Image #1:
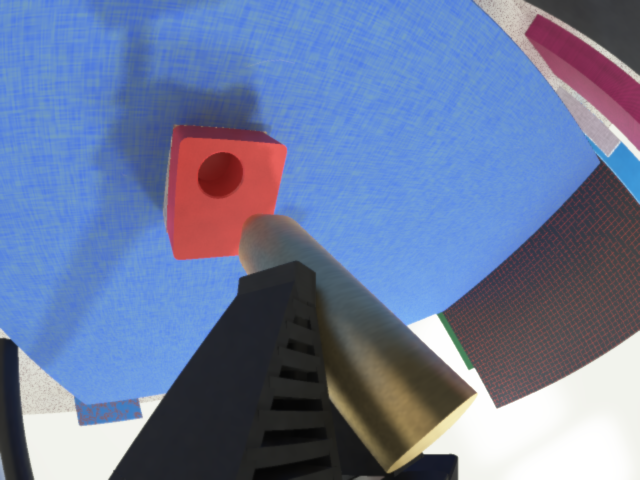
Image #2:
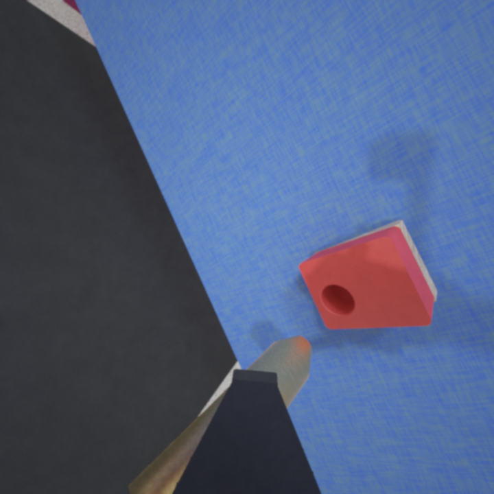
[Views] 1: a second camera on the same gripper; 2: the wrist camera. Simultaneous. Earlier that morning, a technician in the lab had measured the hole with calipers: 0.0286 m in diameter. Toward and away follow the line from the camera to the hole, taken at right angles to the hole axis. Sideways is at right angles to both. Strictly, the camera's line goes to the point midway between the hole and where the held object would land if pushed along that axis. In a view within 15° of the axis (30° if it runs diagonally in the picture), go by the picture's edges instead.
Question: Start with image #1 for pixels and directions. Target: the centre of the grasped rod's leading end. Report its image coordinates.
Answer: (256, 228)

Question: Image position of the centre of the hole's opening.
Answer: (221, 175)

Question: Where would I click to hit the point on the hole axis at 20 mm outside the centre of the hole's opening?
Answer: (230, 187)

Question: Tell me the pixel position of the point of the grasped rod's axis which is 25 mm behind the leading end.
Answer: (281, 258)

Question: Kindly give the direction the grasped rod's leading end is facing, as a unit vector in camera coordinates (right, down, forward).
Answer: [-0.51, -0.47, 0.72]

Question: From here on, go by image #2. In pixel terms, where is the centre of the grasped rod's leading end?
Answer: (302, 344)

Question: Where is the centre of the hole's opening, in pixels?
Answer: (336, 300)

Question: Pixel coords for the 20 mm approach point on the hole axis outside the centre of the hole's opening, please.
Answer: (327, 311)

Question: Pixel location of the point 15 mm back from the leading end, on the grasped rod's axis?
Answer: (290, 359)

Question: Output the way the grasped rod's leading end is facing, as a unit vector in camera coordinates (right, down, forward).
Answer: [0.69, -0.29, 0.67]

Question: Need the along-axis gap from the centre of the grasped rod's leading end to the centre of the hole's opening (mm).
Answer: 64.6 mm

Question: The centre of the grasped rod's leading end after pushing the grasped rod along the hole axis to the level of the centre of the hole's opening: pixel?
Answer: (337, 301)

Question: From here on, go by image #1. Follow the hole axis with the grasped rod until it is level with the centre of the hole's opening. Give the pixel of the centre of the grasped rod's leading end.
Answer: (219, 176)

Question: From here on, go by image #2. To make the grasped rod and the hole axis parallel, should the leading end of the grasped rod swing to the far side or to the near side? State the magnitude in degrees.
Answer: Far side, 2 degrees

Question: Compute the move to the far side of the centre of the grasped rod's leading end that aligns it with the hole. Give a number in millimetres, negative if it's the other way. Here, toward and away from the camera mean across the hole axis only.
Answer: -0.1

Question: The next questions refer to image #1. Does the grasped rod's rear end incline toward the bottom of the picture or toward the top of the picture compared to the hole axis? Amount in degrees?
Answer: Up, 2 degrees

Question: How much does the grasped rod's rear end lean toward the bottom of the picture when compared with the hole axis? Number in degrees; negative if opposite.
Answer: -2
